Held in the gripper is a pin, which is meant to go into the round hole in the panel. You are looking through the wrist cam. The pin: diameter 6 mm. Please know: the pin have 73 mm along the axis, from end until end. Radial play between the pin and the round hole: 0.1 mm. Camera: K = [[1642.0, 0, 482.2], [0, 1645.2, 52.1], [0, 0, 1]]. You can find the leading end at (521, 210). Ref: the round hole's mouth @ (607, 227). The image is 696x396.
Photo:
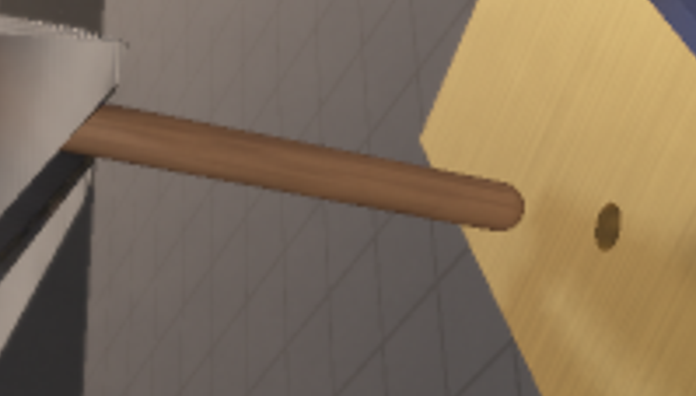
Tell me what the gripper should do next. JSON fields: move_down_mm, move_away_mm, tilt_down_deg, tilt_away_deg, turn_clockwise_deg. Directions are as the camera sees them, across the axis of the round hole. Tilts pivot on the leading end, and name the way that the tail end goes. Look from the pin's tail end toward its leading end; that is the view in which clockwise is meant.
{"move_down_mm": -0.1, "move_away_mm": 0.0, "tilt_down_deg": 0, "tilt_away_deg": 0, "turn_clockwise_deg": 0}
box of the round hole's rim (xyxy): [595, 202, 621, 251]
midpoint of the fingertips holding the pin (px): (85, 111)
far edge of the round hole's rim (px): (595, 224)
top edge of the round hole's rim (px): (612, 202)
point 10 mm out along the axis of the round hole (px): (537, 213)
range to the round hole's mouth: 20.6 cm
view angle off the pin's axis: 63°
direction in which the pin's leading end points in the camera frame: [0.89, 0.21, 0.41]
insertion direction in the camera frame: [0.89, 0.21, 0.41]
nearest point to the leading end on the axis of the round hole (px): (521, 210)
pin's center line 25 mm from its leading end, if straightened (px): (330, 174)
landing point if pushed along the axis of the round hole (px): (607, 227)
